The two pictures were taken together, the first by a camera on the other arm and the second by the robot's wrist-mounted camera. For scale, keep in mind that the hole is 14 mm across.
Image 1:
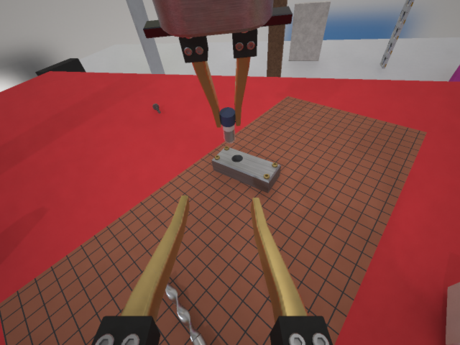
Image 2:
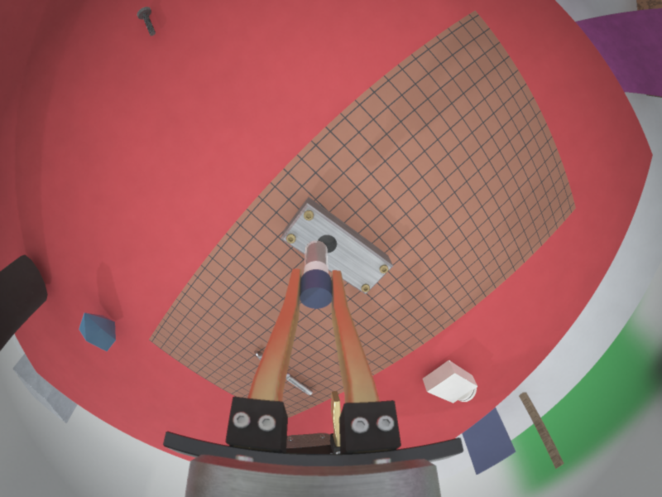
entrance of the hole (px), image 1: (237, 158)
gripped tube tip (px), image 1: (229, 139)
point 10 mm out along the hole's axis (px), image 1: (236, 151)
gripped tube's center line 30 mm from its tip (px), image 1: (228, 119)
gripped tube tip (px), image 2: (316, 248)
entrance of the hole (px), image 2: (326, 244)
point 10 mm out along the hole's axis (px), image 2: (327, 250)
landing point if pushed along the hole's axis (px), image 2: (317, 233)
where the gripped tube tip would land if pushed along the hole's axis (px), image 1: (231, 155)

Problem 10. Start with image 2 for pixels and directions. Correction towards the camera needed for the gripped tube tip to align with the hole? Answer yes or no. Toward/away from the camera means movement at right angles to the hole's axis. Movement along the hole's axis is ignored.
no

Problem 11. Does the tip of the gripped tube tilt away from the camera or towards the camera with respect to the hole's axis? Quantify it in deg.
towards, 12°

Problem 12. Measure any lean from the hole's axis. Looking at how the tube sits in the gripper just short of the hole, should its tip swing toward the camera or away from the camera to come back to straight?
Its tip should swing 12° away from the camera.
